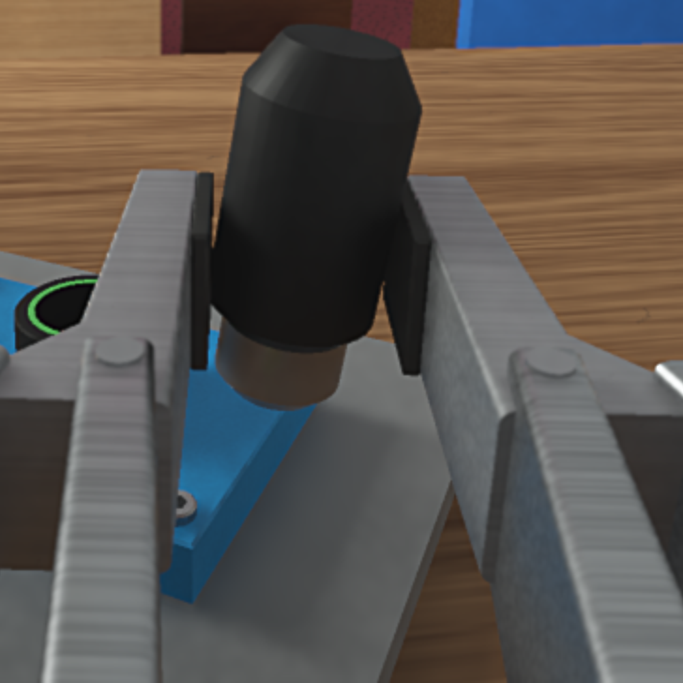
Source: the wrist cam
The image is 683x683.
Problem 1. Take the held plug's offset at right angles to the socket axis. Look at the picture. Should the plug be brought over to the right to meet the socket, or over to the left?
left
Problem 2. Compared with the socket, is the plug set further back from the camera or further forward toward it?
Further forward
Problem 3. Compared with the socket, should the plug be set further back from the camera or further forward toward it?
Further back
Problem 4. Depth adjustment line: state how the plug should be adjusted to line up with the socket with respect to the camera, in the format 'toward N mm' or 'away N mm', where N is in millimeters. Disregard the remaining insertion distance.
away 36.5 mm
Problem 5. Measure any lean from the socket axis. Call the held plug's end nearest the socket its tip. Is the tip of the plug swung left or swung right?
It's swung left.
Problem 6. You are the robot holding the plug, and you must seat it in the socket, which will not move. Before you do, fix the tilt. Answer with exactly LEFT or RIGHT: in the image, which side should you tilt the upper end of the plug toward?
LEFT
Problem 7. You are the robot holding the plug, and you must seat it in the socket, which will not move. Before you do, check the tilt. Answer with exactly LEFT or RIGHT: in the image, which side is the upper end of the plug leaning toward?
RIGHT
